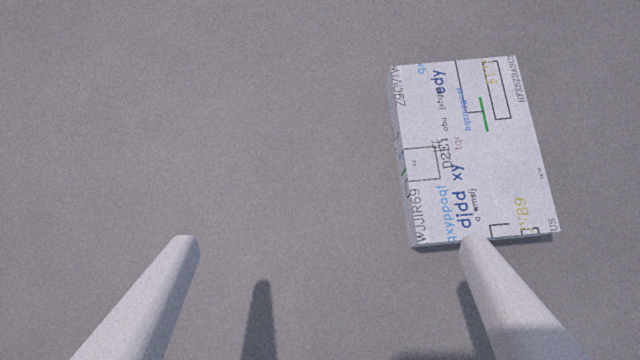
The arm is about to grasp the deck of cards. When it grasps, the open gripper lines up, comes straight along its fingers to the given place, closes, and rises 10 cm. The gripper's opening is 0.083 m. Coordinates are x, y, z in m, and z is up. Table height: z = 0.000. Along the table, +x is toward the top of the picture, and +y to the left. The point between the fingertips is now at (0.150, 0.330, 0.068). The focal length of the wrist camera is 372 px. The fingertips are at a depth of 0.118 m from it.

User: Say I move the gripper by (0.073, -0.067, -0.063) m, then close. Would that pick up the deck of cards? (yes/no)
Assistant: yes

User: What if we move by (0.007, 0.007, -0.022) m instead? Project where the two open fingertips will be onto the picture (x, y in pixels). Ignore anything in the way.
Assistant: (200, 233) and (418, 233)

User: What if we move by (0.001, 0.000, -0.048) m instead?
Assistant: (235, 254) and (422, 254)

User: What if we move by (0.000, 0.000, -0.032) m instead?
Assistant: (225, 253) and (432, 253)

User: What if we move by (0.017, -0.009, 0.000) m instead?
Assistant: (231, 195) and (484, 194)

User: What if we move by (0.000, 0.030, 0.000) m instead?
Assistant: (105, 246) and (363, 246)
